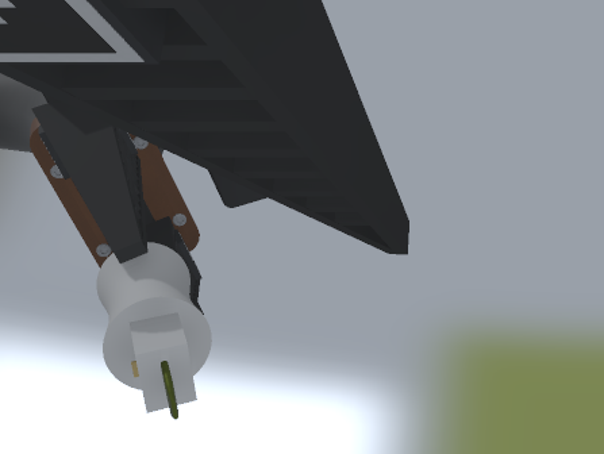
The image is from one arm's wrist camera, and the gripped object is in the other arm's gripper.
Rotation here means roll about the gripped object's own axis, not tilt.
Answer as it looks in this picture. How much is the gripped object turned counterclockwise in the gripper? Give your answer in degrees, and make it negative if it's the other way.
-15
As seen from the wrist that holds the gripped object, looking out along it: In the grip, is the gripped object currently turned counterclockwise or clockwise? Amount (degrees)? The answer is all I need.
15° counterclockwise
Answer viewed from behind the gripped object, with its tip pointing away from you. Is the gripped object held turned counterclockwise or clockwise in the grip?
counterclockwise
